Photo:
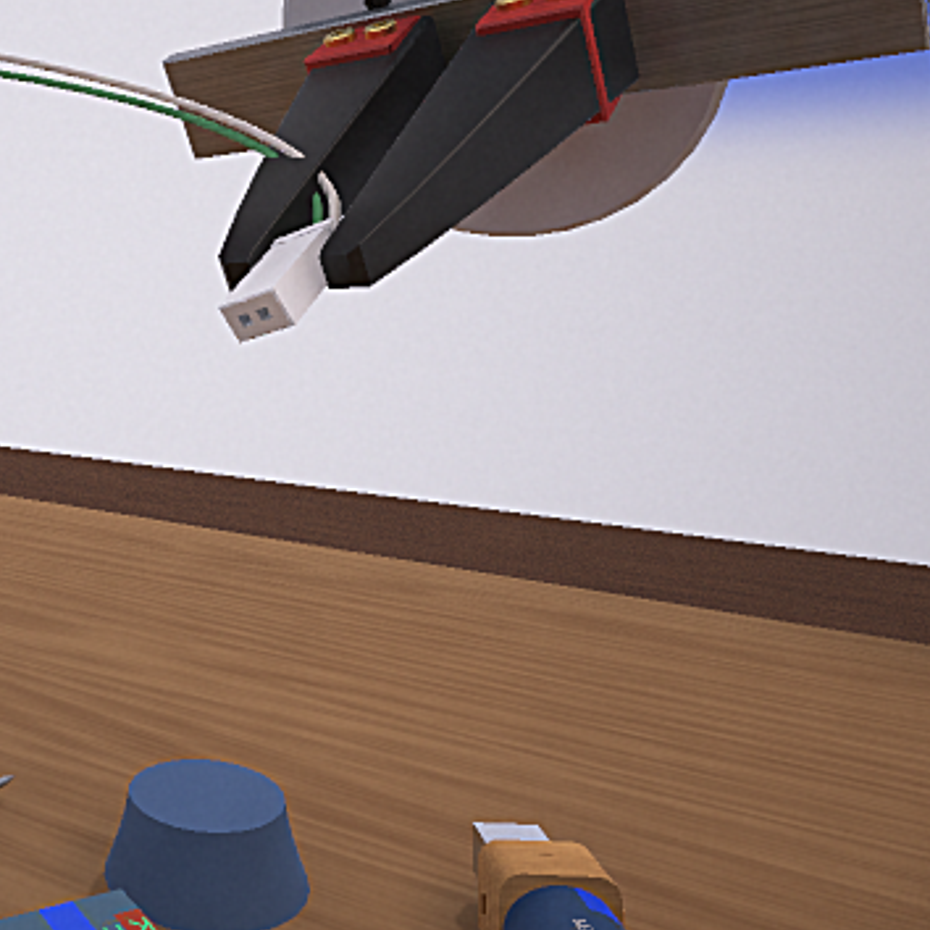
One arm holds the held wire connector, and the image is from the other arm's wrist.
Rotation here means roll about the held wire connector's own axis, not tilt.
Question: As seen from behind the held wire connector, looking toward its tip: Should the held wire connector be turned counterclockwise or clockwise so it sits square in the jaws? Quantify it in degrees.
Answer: 15° counterclockwise
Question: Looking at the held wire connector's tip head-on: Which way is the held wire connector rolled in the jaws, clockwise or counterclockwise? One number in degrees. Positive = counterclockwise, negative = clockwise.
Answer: 15
